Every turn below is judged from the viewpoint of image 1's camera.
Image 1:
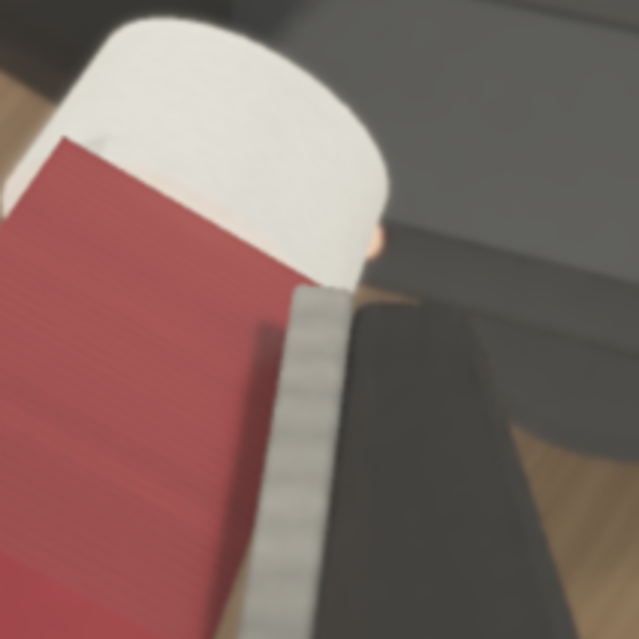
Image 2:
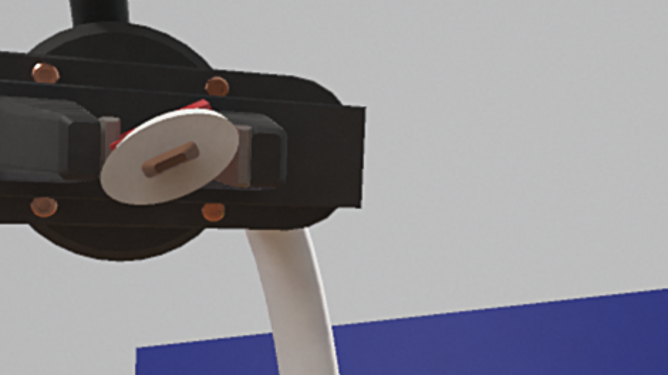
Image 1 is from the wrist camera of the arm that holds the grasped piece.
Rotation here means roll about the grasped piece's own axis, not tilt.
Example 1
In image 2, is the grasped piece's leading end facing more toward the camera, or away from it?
Toward
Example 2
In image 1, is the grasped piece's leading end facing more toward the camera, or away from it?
Away
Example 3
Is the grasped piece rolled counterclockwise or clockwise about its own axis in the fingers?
Clockwise
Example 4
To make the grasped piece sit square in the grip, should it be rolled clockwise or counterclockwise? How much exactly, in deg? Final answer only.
Counterclockwise, 28°
